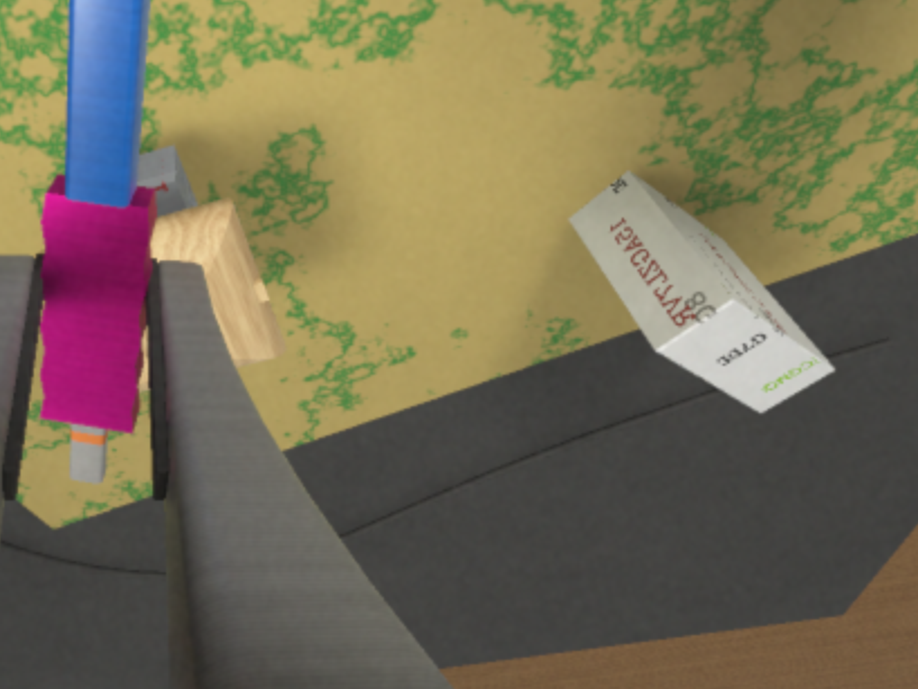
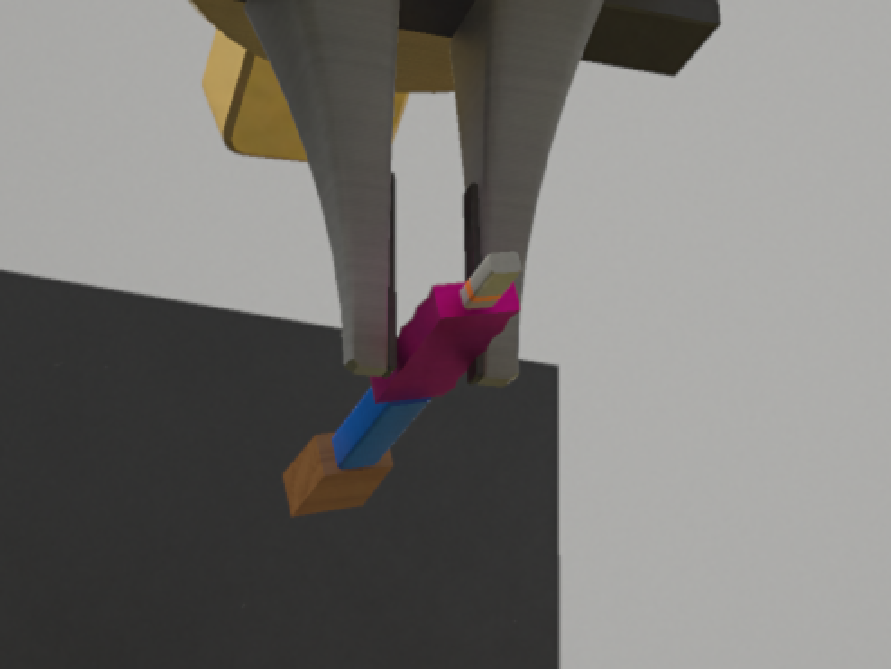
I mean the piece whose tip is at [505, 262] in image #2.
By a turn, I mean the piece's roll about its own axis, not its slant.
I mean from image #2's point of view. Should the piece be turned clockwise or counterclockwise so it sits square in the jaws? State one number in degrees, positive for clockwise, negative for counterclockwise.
12
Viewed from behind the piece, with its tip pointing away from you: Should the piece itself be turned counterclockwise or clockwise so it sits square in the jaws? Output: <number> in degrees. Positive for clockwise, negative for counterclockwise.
-12
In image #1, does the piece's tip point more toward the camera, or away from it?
away
